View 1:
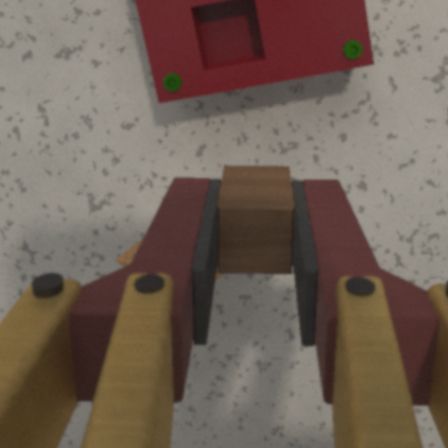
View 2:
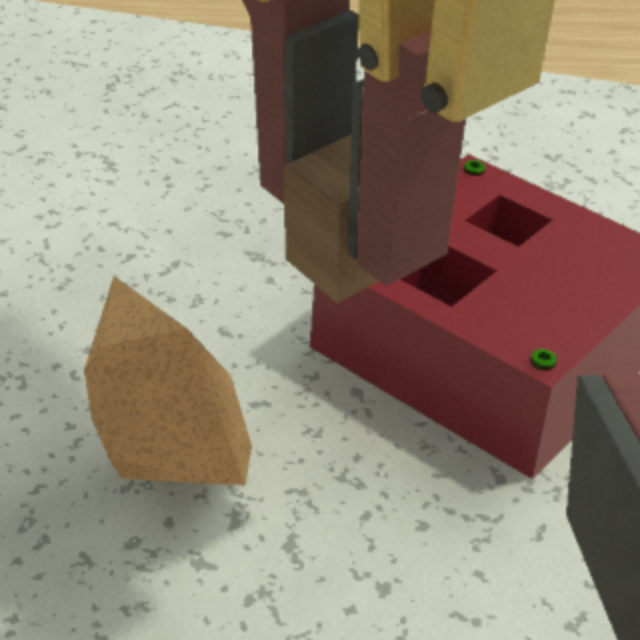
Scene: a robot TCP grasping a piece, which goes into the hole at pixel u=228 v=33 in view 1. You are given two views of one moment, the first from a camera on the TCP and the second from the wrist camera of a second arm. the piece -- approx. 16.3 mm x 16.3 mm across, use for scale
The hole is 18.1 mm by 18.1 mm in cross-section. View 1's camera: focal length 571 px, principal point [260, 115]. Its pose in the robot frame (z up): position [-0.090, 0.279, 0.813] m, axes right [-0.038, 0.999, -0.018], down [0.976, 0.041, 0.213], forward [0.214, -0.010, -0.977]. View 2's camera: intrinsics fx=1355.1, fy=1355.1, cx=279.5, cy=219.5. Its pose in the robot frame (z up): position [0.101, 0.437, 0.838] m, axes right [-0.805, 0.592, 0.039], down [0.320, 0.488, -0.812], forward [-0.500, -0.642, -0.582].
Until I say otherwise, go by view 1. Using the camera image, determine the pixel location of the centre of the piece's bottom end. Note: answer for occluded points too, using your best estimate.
[256, 194]
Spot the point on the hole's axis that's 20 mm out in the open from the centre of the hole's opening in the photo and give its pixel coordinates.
[222, 39]
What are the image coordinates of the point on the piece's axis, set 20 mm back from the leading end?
[255, 232]
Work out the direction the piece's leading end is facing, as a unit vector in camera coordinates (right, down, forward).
[0.00, -0.28, 0.96]
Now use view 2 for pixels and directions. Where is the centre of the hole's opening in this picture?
[441, 271]
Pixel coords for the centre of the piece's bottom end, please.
[342, 265]
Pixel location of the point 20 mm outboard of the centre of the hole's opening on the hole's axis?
[451, 198]
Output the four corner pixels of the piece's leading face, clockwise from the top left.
[288, 261], [347, 231], [397, 270], [337, 302]
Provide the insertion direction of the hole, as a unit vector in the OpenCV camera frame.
[-0.04, 0.81, 0.58]
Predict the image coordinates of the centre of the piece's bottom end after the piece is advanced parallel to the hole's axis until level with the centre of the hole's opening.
[335, 358]
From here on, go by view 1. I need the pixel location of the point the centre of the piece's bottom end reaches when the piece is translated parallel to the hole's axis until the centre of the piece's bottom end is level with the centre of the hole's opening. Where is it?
[258, 166]
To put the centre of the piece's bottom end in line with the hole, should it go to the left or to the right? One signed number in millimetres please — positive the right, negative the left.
-8.4
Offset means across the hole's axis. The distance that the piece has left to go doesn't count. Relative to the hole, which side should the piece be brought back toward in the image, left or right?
Left
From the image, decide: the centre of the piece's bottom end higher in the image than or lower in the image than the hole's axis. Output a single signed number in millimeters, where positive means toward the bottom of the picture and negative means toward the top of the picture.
+38.9
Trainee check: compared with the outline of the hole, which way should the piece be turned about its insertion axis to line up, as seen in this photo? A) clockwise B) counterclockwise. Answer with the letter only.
B
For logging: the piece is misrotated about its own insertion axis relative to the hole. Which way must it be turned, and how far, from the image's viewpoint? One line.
counterclockwise 11 degrees
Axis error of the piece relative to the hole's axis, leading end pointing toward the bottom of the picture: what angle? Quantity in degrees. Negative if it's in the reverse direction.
-4
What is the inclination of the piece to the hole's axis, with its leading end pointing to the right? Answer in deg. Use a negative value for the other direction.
-1
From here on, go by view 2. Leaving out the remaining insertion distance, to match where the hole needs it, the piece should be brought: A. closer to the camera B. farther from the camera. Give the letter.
B
